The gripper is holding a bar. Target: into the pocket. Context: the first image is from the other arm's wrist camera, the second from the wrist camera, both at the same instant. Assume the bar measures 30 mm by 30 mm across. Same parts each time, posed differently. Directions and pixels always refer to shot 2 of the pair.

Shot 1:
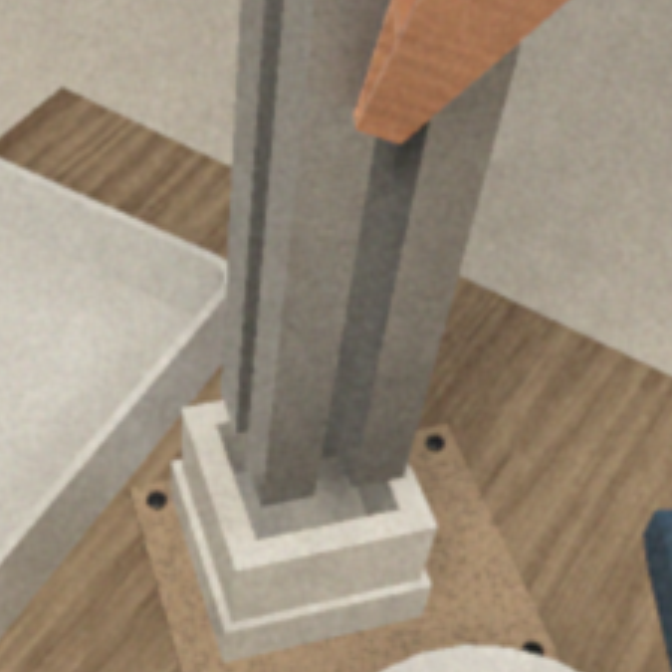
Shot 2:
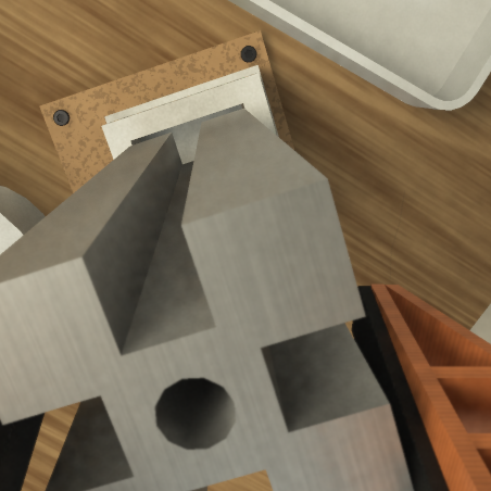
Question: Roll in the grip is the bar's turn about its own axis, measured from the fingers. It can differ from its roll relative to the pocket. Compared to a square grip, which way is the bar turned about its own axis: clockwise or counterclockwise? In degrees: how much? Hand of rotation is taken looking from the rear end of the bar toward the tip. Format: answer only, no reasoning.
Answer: 18° counterclockwise
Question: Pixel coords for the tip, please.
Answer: [205, 184]
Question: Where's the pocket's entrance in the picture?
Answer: [205, 178]
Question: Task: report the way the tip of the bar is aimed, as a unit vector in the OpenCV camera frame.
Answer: [0.00, -0.27, 0.96]

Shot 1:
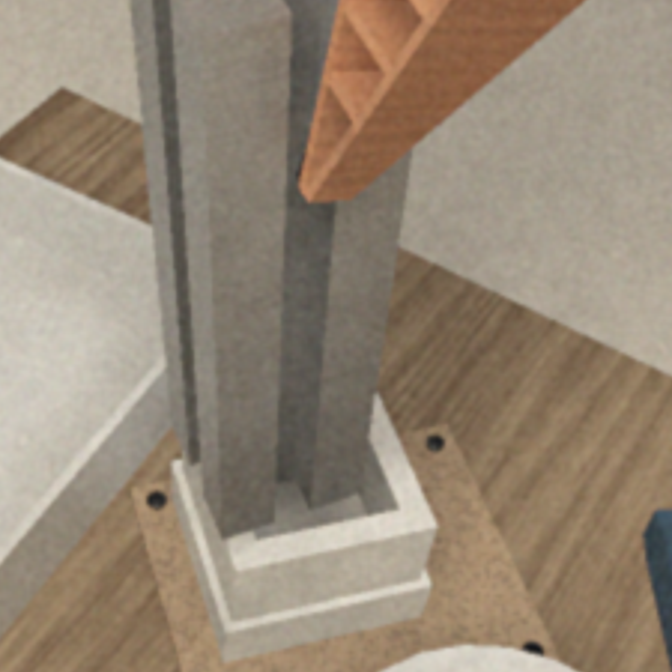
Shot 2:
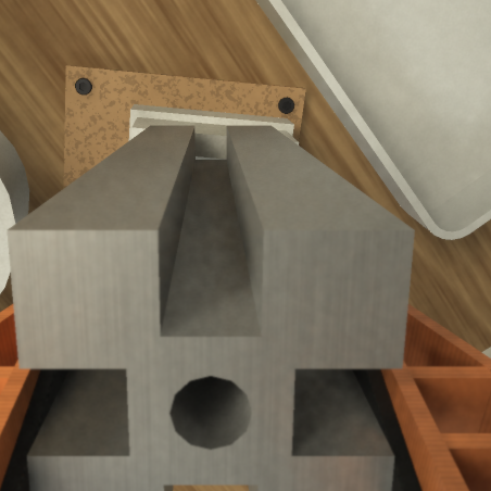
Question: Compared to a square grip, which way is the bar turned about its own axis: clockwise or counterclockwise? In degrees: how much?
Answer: 0°
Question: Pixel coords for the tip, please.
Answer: [210, 185]
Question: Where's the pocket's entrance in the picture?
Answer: [208, 216]
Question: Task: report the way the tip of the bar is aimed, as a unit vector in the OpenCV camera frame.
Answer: [0.00, -0.27, 0.96]

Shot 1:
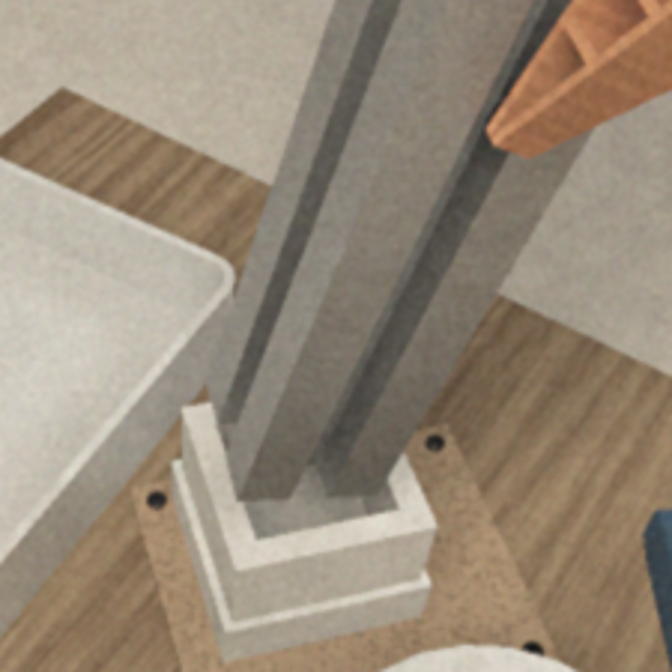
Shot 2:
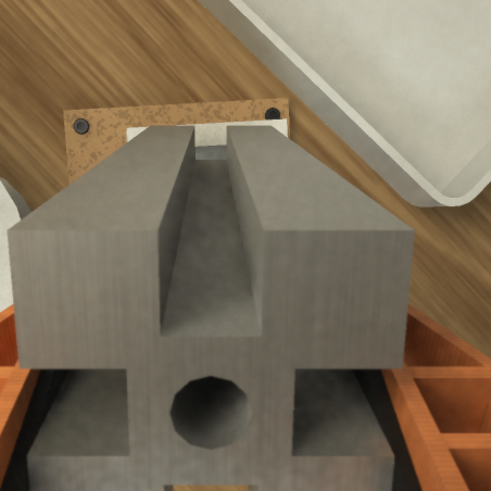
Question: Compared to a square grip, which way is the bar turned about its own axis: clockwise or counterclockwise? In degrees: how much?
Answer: 0°
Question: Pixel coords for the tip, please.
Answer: [210, 185]
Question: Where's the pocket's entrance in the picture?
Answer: [212, 203]
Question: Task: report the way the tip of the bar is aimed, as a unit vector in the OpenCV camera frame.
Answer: [0.00, -0.27, 0.96]
